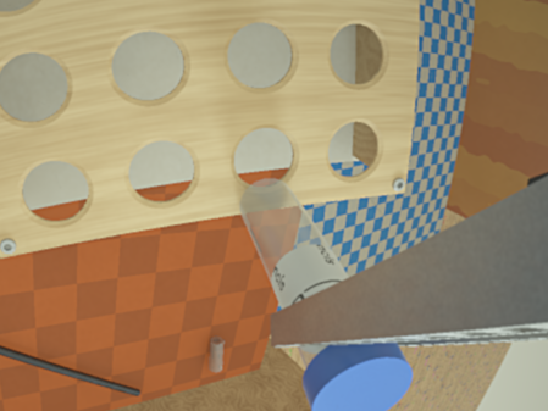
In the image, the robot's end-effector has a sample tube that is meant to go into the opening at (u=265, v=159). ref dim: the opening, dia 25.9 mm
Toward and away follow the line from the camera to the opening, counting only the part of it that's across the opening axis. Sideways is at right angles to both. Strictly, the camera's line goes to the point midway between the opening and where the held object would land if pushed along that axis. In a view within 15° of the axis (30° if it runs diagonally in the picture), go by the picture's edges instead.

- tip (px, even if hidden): (266, 202)
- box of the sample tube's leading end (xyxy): [242, 179, 290, 224]
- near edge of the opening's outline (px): (245, 138)
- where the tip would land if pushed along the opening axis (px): (265, 201)

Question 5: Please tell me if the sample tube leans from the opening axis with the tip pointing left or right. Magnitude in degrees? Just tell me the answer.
right, 6°

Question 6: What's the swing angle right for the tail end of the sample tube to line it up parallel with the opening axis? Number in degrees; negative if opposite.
6

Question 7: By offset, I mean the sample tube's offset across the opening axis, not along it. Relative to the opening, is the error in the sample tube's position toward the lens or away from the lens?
Away from the lens
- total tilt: 6°
